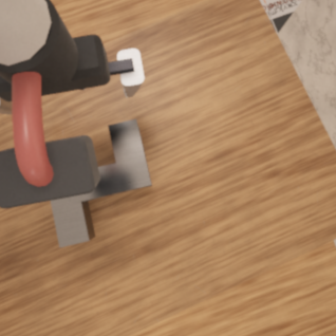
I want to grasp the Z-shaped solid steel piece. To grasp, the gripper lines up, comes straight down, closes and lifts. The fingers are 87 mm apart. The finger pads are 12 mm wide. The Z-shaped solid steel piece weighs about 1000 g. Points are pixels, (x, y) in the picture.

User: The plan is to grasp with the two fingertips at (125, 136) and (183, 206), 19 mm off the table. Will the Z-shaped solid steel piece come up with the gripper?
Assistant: No.
